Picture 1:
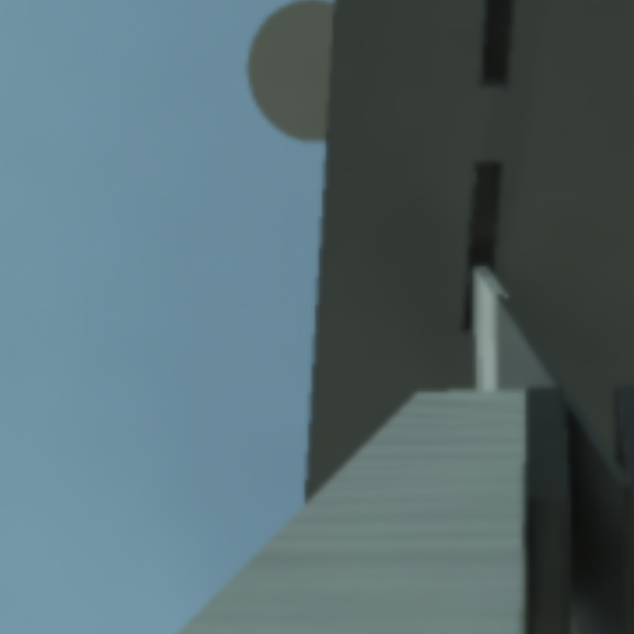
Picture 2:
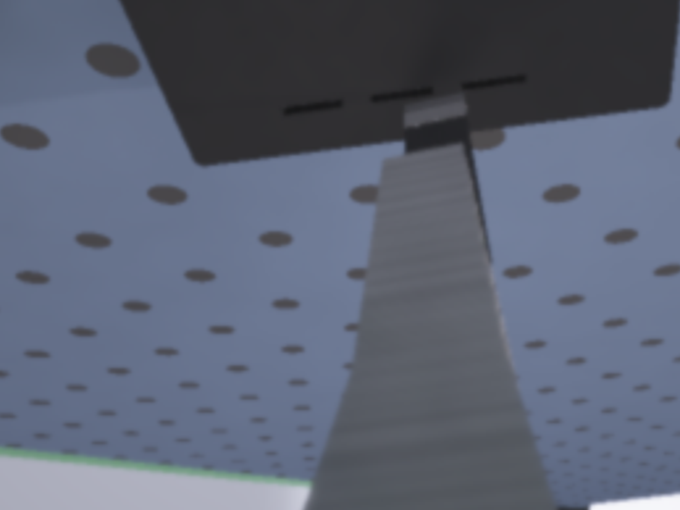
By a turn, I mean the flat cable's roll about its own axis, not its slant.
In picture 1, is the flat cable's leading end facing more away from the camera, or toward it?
away
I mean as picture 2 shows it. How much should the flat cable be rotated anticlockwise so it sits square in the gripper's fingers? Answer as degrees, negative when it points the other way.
0
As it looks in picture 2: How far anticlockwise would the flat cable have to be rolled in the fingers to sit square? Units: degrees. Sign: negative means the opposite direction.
0
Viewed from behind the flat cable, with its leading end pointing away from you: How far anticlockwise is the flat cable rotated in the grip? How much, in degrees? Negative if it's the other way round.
0
